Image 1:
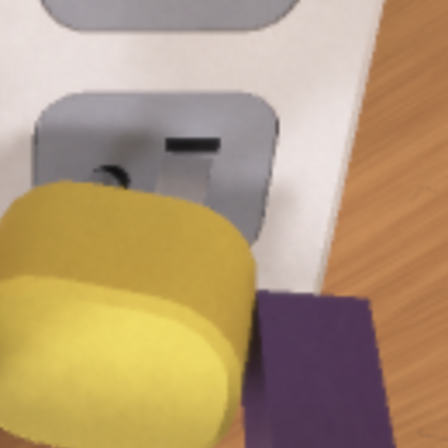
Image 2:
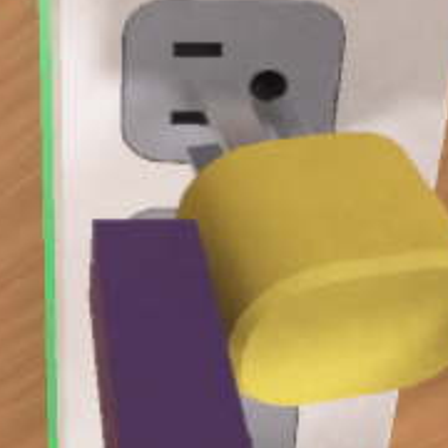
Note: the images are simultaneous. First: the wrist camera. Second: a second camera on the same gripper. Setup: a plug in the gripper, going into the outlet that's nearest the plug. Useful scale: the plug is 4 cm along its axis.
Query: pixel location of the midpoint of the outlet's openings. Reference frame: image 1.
(151, 181)
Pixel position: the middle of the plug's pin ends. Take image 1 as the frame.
(145, 191)
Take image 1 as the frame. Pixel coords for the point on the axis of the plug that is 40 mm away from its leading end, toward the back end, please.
(92, 380)
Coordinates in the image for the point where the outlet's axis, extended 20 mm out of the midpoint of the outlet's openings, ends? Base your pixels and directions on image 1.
(166, 280)
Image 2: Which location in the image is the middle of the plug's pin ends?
(241, 111)
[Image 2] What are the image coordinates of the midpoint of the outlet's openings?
(229, 85)
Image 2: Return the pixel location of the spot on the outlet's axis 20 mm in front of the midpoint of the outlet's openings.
(246, 170)
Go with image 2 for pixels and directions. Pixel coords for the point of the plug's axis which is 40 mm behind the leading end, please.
(364, 338)
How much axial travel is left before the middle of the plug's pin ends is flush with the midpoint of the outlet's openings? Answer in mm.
4 mm
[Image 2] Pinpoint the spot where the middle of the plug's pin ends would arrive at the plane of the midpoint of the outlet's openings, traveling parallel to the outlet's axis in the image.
(237, 94)
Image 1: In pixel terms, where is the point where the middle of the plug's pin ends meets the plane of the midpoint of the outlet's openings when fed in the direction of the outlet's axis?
(142, 171)
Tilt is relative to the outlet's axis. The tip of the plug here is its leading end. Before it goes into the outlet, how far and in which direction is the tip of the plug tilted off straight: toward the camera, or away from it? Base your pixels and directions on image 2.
9° toward the camera
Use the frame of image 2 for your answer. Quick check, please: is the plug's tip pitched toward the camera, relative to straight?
Yes
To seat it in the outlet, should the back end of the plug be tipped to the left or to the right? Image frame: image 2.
left
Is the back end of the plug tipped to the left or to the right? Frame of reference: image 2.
right
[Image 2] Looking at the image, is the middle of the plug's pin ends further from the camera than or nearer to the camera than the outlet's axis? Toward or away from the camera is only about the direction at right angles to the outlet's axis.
Further
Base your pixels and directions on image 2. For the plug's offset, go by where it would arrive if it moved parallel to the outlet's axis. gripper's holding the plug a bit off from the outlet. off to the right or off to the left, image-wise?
to the right
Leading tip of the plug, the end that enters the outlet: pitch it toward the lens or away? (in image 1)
Toward the lens
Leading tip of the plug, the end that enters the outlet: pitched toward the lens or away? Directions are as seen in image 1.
Away
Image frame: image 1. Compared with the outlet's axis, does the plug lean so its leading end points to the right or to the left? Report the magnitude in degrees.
Right, 13 degrees
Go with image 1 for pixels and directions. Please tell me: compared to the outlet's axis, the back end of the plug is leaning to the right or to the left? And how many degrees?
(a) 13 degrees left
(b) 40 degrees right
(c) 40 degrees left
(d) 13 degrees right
a
